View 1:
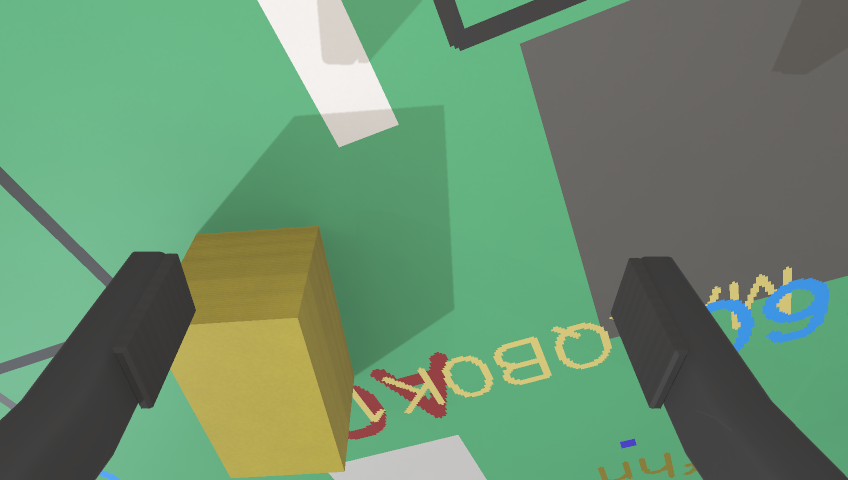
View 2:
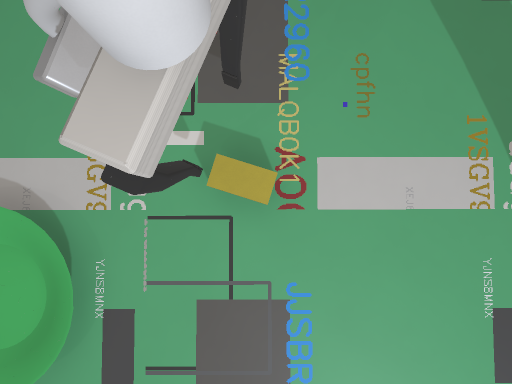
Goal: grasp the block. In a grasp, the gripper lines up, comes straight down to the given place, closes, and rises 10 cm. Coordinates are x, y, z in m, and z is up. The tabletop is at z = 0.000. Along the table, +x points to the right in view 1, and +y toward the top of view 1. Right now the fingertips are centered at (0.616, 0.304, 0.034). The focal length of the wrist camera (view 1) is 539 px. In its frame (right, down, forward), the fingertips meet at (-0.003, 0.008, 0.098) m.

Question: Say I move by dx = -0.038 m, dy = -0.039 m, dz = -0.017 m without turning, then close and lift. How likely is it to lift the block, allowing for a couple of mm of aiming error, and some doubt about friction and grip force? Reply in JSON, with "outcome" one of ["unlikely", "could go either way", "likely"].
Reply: {"outcome": "likely"}
